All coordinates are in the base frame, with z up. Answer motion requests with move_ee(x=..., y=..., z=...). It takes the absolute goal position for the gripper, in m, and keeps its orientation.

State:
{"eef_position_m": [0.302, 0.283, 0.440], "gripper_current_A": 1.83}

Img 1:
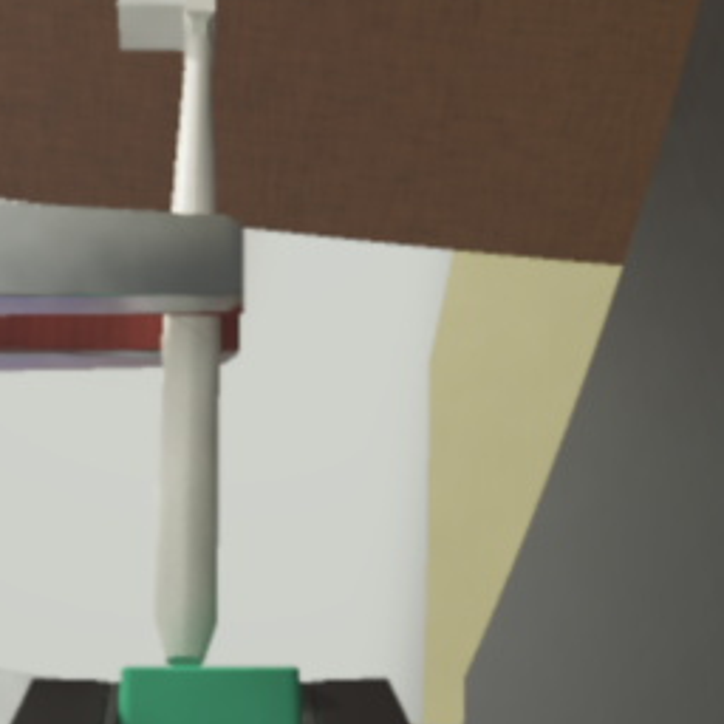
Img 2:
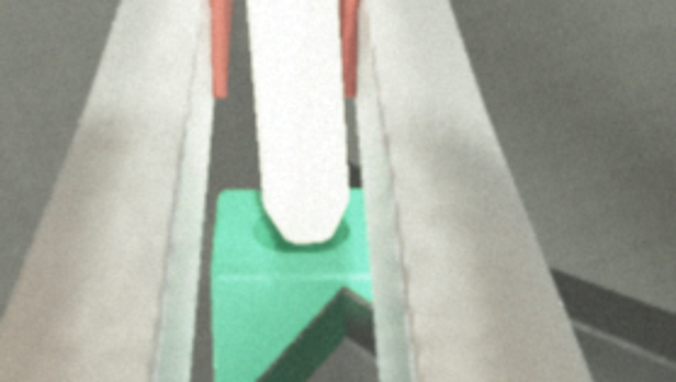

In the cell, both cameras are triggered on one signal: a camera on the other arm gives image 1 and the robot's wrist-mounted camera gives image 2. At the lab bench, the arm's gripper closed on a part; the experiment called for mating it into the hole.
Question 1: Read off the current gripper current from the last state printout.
1.83 A
